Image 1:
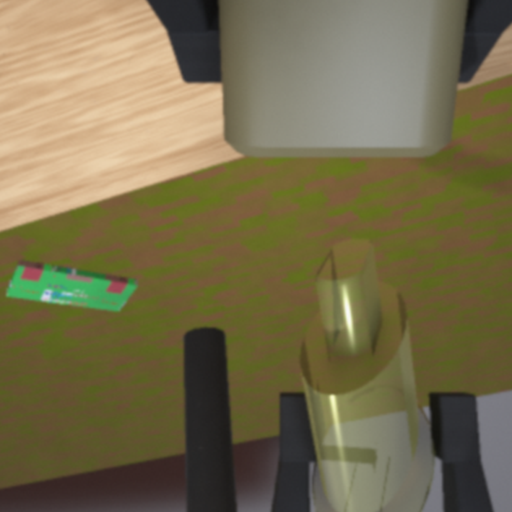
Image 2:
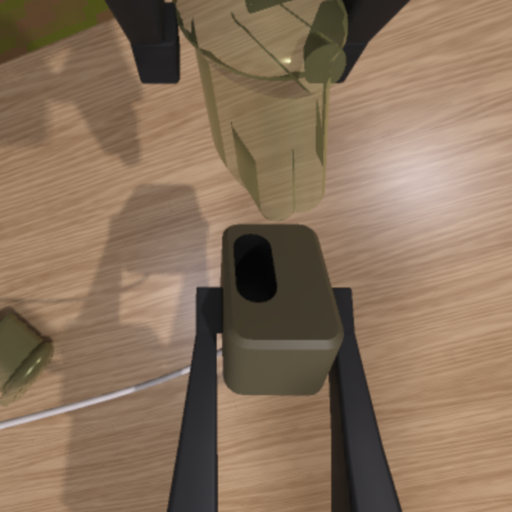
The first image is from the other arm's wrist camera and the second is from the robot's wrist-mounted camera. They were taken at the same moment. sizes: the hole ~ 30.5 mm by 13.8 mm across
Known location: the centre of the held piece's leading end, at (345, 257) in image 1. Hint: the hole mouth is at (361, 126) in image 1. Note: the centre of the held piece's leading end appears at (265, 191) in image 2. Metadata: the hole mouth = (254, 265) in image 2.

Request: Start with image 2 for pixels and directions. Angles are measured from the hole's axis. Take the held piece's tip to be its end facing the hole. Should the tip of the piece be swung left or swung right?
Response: It should be swung left.
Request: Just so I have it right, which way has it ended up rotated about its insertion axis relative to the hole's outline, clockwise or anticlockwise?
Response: Anticlockwise
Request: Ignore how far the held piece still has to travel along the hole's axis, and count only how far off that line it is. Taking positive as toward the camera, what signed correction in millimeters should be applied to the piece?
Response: +3.9 mm
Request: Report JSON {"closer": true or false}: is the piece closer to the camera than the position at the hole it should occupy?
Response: {"closer": false}
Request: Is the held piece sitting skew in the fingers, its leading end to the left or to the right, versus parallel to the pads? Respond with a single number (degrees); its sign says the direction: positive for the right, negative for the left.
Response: 9.9
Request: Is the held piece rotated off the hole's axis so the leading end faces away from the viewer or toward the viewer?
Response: away
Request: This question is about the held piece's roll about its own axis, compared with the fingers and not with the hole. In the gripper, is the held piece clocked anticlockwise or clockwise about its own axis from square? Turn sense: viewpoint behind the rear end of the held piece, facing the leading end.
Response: anticlockwise
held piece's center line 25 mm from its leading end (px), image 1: (359, 352)
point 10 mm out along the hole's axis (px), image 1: (358, 174)
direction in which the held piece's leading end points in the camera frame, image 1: [-0.17, -0.94, -0.29]
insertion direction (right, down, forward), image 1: [0.00, -0.93, -0.36]
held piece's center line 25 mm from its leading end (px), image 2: (259, 124)
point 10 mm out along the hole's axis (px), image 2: (256, 246)
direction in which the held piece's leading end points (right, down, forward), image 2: [0.19, 0.68, 0.71]
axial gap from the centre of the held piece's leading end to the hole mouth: 30.7 mm
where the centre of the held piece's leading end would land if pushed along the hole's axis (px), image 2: (257, 257)
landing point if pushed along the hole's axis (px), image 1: (352, 123)
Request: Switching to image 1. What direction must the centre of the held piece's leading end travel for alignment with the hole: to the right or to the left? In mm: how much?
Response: right, 1.8 mm
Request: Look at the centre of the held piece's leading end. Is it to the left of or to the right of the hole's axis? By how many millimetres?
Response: left, 1.8 mm
